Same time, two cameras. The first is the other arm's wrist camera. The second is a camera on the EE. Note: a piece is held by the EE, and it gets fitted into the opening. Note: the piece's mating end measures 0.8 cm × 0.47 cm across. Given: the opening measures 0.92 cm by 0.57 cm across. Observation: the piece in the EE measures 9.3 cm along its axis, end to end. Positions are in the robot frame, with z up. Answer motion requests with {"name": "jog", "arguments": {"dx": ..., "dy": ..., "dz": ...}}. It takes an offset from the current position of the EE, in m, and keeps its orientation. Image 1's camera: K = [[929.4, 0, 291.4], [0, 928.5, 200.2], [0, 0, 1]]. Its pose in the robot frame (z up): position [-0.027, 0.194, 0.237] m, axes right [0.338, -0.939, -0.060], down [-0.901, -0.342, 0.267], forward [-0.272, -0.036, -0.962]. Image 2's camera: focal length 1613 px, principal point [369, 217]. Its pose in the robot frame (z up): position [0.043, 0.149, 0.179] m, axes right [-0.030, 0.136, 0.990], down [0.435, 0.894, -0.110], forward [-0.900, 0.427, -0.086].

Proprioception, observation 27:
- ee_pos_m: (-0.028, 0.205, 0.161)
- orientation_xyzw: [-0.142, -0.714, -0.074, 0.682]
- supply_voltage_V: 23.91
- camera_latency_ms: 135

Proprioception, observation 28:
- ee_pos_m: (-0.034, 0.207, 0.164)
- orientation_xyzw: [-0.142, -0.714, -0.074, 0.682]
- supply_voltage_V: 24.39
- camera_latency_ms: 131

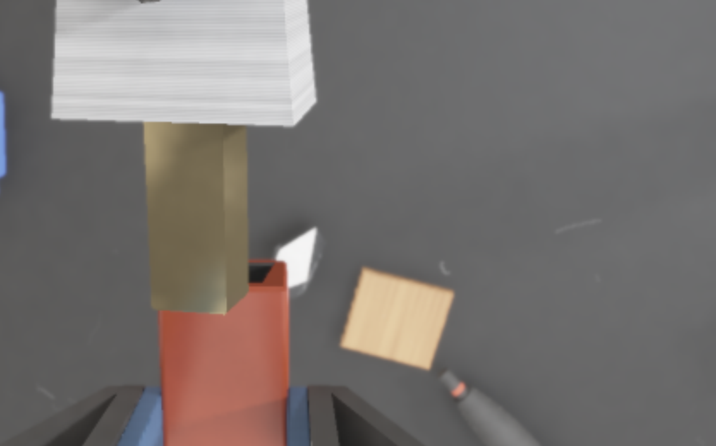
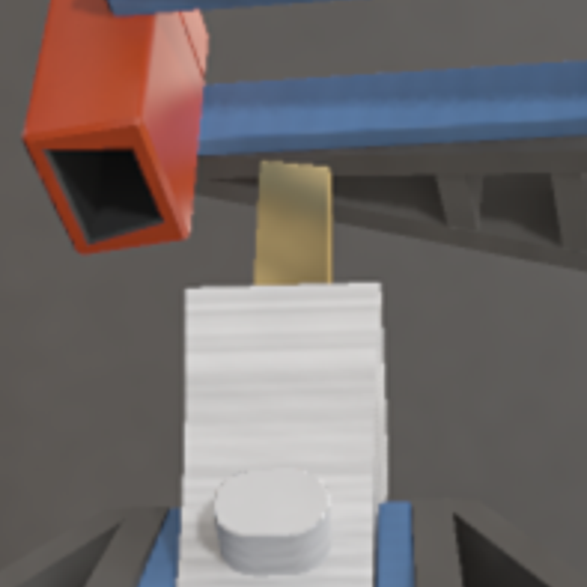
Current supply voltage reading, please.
24.39 V
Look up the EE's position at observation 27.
(-0.028, 0.205, 0.161)
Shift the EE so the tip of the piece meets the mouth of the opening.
{"name": "jog", "arguments": {"dx": -0.002, "dy": -0.001, "dz": -0.014}}
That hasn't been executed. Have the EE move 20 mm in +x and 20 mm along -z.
{"name": "jog", "arguments": {"dx": 0.020, "dy": 0.000, "dz": -0.020}}
